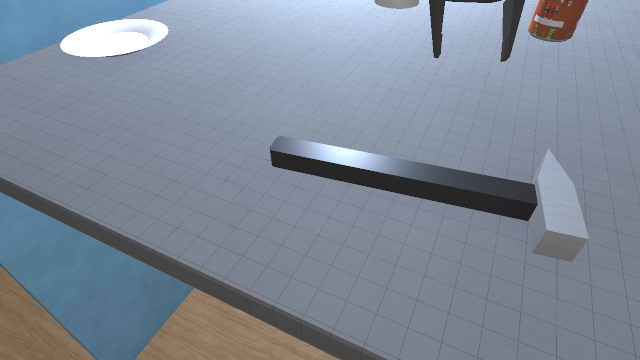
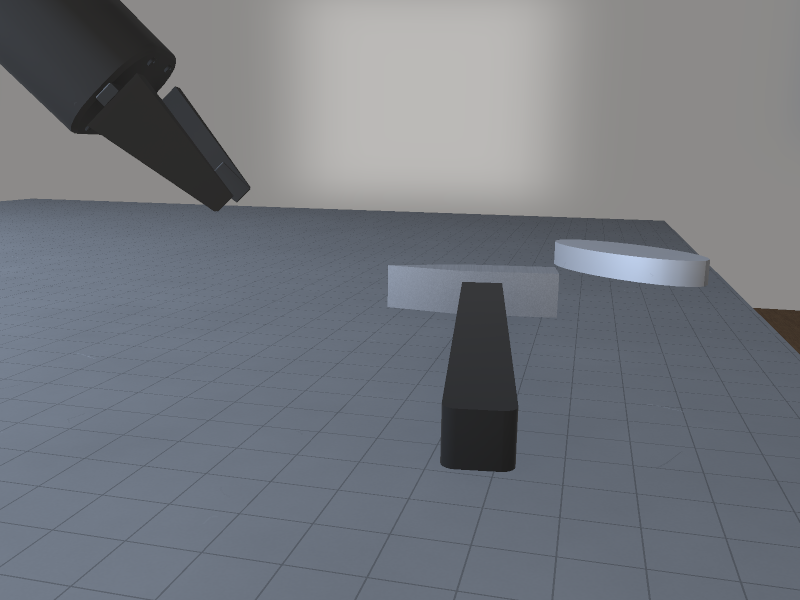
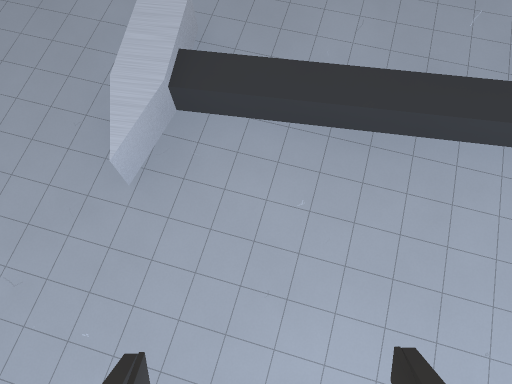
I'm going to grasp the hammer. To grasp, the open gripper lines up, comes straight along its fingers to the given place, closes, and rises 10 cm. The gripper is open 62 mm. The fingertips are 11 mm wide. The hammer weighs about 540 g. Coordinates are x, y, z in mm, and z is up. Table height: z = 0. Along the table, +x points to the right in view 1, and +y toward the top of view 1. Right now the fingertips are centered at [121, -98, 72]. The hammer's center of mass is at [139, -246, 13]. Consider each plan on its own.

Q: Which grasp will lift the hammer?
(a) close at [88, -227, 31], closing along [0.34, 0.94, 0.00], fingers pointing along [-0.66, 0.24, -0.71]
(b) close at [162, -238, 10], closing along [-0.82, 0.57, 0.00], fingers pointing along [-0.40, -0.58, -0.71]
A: (b)
